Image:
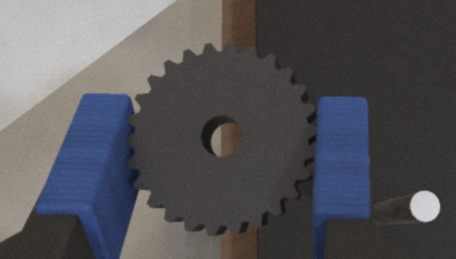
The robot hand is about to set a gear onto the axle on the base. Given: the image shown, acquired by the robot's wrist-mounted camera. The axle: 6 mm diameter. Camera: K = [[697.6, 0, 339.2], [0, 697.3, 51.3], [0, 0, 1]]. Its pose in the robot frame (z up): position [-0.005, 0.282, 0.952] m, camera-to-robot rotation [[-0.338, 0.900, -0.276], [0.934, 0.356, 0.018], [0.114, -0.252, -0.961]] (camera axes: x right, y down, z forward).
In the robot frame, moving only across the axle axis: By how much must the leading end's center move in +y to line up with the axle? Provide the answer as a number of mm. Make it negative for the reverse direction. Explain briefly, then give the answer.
Move right ≈ 38.8 mm, along [-0.34, 0.94, 0.00]
Move down in the image ≈ 11.2 mm, along [0.94, 0.34, 0.00]
y: 38.8 × 0.94 + 11.2 × 0.34 = 40.3 mm
=> 40.3

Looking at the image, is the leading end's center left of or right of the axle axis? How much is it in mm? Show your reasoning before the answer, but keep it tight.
Leading end at (230, 141), axle at (425, 206)
Gap along the axis ≈ 9.6 mm
Pushed straight on, it lands at (231, 147)
Its miss has a component of 193.6 px left
Scale that way ≈ 4.99 px/mm
Offset = 193.6 / 4.99 = 38.8 mm
=> Left, 38.8 mm

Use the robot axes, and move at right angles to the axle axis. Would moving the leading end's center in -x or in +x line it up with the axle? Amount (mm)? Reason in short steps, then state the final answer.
Move right ≈ 38.8 mm, along [-0.34, 0.94, 0.00]
Move down in the image ≈ 11.2 mm, along [0.94, 0.34, 0.00]
x: 38.8 × -0.34 + 11.2 × 0.94 = -2.7 mm
=> -x, 2.7 mm

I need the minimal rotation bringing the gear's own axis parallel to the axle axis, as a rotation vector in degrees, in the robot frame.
[-6, -4, 0]

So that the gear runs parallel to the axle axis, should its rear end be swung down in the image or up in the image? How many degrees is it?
Up, 2°

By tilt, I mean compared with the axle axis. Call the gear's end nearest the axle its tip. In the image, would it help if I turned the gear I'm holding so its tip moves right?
No

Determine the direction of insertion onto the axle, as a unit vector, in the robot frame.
[0.00, 0.00, -1.00]

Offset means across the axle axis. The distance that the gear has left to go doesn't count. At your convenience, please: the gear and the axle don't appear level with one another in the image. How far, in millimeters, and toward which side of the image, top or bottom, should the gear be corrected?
Toward the bottom, 11.2 mm

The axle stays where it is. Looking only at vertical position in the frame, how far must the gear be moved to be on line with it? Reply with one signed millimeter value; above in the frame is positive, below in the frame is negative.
-11.2 mm

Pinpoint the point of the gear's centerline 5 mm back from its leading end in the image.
(225, 138)

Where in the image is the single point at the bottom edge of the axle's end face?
(425, 221)

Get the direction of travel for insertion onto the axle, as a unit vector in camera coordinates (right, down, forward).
[-0.11, 0.25, 0.96]

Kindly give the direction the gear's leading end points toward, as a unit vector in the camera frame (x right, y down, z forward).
[0.00, 0.22, 0.97]

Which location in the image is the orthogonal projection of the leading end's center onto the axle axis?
(437, 204)

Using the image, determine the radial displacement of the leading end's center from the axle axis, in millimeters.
40.3 mm
